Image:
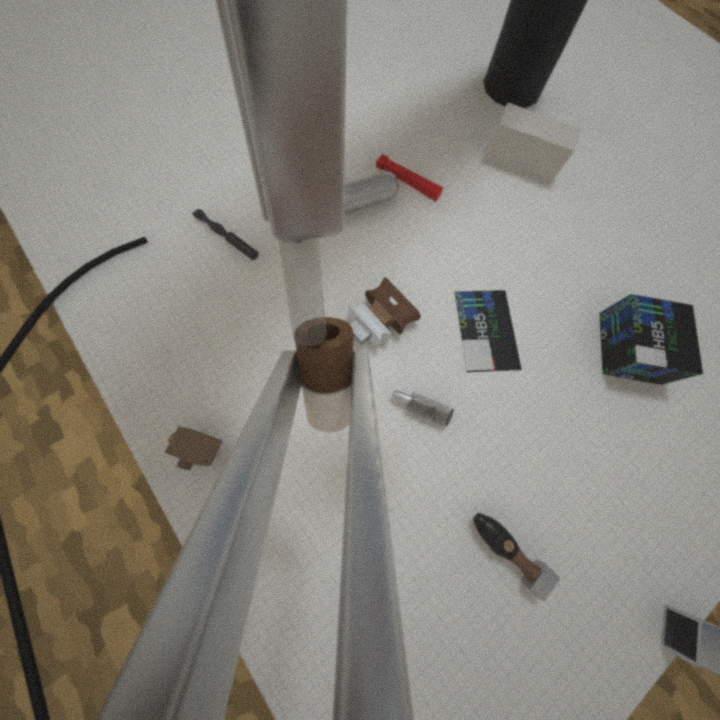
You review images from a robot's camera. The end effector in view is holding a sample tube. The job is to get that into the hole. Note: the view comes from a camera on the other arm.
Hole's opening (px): [323, 331]
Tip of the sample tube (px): [309, 337]
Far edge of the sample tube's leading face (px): [309, 329]
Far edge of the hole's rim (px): [322, 323]
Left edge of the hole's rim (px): [306, 333]
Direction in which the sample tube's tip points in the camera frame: [0.00, 0.80, 0.61]
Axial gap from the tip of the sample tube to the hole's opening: 2 mm
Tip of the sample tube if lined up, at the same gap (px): [323, 327]
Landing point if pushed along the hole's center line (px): [310, 342]
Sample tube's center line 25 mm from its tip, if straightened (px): [300, 259]

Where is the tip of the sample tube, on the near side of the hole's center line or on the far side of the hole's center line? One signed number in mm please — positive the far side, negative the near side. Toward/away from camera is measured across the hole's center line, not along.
-5

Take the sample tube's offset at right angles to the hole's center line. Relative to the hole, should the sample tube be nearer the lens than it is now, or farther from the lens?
Farther

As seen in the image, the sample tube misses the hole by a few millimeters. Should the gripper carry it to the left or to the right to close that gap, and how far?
To the right, 5 mm

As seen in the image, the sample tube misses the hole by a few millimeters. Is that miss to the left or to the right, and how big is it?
To the left, 5 mm

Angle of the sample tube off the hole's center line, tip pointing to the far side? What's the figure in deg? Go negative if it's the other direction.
0
